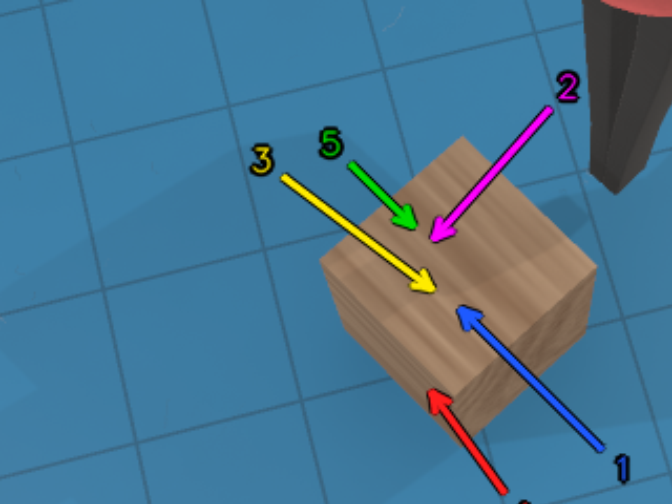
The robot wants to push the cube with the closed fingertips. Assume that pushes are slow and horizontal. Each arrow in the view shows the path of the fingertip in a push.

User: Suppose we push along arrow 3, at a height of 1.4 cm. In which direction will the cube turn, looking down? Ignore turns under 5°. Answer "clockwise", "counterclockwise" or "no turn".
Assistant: no turn
